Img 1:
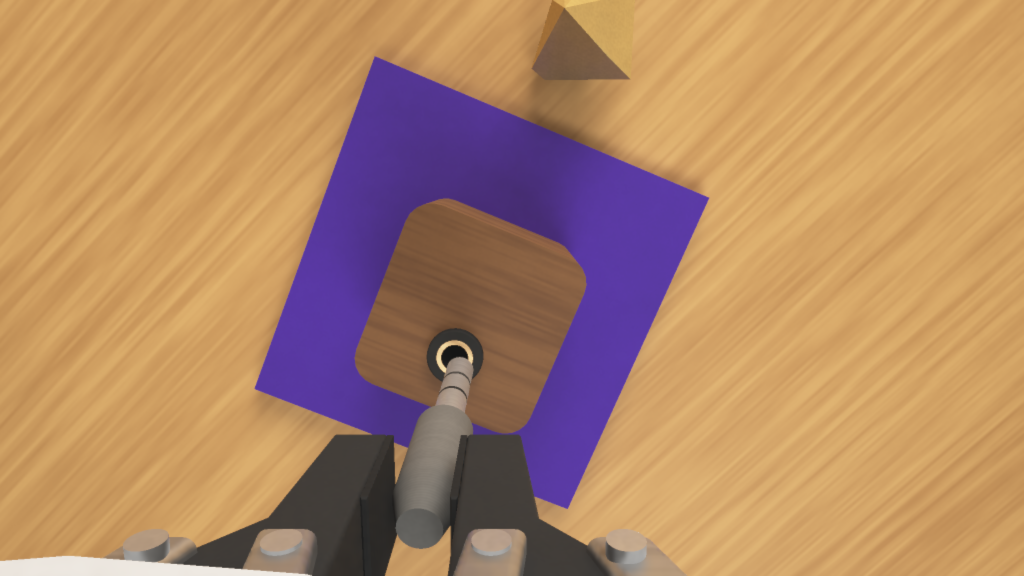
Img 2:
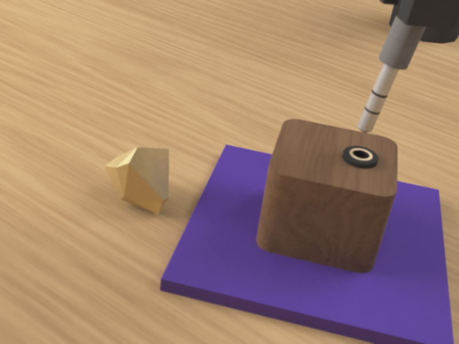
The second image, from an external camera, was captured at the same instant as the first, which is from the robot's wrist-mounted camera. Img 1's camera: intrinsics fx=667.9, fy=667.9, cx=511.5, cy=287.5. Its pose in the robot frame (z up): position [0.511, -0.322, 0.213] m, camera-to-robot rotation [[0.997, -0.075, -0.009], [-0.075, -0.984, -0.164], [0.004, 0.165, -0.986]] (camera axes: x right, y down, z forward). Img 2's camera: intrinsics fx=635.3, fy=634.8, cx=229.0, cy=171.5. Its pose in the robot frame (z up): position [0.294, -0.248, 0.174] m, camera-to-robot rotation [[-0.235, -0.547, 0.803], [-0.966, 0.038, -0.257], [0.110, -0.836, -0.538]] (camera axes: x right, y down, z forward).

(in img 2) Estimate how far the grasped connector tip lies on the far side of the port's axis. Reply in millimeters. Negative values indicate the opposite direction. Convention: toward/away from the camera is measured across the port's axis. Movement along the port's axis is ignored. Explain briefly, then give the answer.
Img 2: tip at (363, 129), port at (361, 154)
Img 1: tip at (460, 367), port at (454, 358)
Let g be the gap along the axis, d the offset away from img 2's camera, and s the offset to the right in img 2
s ≈ -1.4 mm
In img 2 it looks 9.8 mm out along the axis: 0.88 g + 0.48 d = 9.8
In img 1 it looks 2.0 mm across the axis (right is positive): 0.99 d - 0.16 s = 2.0
Solving: g = 10.2 mm, d = 1.8 mm
Answer: 1.8

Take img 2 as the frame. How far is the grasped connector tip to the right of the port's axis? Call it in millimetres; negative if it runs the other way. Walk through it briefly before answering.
Tip at (363, 129), port at (361, 154)
Gap along the axis ≈ 10.2 mm
Pushed straight in, it lands at (358, 151)
Its miss has a component of 3.4 px to the left
Scale that way ≈ 2.49 px/mm
Offset = 3.4 / 2.49 = 1.4 mm
Answer: -1.4

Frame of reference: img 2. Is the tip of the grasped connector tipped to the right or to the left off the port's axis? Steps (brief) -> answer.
Tip at (363, 129)
30 mm back along its center line: (393, 62)
If it were straight, that would be at (381, 60)
The difference has a component of 11.5 px to the right
At about 2.72 px/mm, that's 11.5 / 2.72 = 4.2 mm
Its tail end leans asin(4.2 / 30) = 8° that way, so its tip points to the left
Answer: left

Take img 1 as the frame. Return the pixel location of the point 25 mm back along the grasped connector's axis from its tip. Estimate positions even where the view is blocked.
(447, 418)

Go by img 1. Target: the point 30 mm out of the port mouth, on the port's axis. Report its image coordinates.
(443, 396)

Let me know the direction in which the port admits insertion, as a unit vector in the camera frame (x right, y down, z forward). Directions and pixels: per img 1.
[0.00, -0.16, 0.99]

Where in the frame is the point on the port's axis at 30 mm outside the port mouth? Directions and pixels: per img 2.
(378, 87)

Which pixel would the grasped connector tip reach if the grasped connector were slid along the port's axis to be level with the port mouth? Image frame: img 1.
(463, 356)

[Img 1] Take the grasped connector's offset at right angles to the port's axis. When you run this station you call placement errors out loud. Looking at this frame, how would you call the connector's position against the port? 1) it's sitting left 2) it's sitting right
2

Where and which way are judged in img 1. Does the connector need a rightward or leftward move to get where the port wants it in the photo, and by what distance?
Leftward, 2.0 mm
